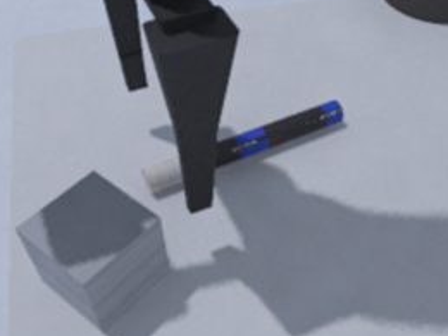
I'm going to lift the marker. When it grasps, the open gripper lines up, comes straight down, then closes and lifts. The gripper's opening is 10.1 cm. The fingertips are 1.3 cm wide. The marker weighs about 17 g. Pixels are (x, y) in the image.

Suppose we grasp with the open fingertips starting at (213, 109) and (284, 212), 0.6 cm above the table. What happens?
It's held firmly, and lifts cleanly.
